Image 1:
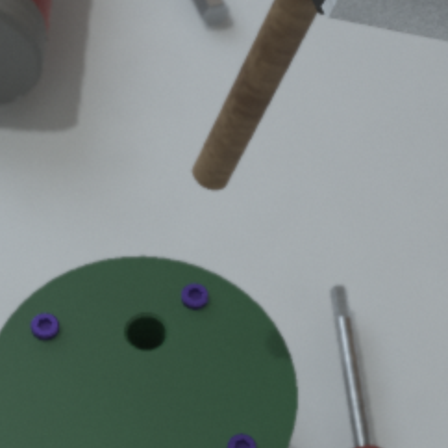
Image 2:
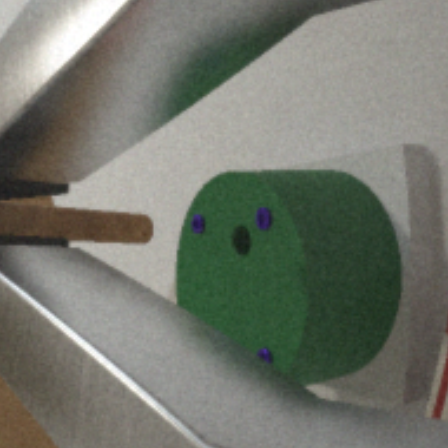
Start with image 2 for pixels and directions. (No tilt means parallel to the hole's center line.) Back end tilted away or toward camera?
toward
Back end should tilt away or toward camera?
away
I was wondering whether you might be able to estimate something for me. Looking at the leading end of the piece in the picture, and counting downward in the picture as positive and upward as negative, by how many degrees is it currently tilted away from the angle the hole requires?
+4°
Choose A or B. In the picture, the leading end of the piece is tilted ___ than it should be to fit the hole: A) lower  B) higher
A
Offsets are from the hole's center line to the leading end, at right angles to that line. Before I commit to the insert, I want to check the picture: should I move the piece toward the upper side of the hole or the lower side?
Move it toward the lower side in the picture.
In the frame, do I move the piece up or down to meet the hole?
down
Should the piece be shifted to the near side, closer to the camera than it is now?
No
